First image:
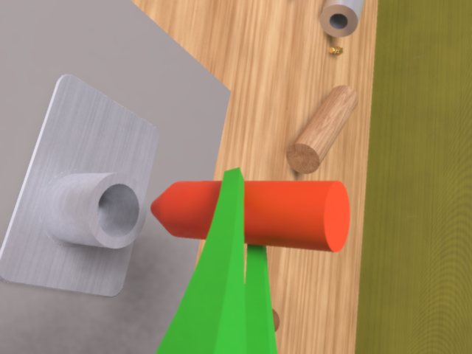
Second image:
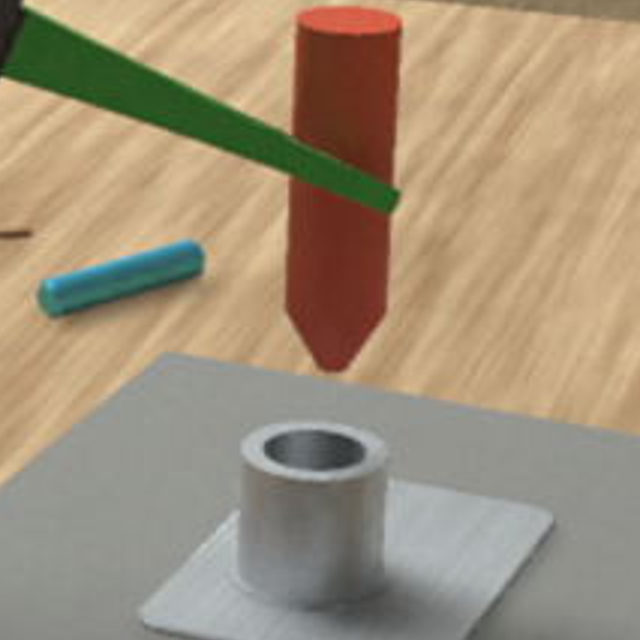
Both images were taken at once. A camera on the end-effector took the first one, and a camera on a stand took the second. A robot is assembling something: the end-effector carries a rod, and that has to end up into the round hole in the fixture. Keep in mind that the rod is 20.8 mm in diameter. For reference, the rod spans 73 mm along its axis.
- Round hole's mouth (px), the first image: (119, 210)
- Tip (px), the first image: (156, 207)
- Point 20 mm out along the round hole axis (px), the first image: (155, 212)
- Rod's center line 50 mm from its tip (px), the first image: (269, 213)
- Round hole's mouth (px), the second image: (314, 450)
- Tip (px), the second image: (332, 367)
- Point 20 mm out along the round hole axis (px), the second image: (319, 359)
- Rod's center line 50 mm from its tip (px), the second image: (343, 131)
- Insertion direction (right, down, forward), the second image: [-0.03, 0.93, 0.37]
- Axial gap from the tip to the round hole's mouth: 17.9 mm
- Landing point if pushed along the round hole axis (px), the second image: (328, 447)
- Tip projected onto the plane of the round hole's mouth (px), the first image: (124, 206)
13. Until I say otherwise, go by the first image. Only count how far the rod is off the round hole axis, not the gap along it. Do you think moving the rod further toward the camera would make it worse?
No
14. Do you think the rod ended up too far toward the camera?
No
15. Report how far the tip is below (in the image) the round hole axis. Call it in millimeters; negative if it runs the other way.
-1.8
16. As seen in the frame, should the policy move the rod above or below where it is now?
Below
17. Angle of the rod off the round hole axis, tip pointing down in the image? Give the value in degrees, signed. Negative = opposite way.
0
